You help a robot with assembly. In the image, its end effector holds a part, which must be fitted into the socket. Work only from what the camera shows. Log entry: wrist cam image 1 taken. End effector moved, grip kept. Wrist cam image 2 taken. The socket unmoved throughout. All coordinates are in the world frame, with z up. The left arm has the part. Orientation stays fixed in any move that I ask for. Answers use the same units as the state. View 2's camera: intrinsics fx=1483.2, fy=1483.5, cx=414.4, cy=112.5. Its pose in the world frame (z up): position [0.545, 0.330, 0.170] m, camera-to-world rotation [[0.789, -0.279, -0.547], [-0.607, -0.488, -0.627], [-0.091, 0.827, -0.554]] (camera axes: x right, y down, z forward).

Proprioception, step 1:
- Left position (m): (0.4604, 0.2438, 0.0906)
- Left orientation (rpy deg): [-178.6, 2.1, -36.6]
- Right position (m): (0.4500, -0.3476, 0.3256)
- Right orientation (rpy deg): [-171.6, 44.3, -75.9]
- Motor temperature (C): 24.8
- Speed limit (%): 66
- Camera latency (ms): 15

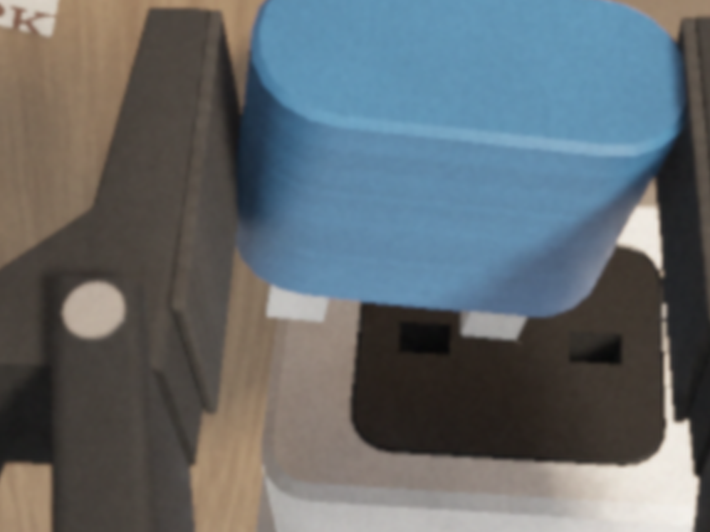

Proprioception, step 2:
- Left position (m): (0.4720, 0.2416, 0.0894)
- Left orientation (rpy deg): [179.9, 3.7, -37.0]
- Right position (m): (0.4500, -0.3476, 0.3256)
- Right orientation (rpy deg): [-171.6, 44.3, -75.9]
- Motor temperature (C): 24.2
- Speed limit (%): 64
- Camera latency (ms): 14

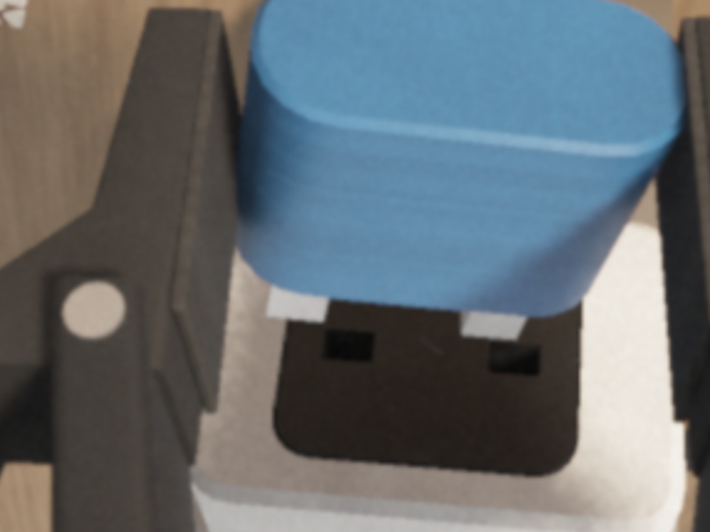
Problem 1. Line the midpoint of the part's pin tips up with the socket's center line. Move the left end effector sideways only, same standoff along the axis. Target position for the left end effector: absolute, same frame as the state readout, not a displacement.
(0.4750, 0.2394, 0.0810)

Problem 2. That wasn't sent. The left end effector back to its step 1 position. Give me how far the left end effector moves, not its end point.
(-0.0116, 0.0022, 0.0012)
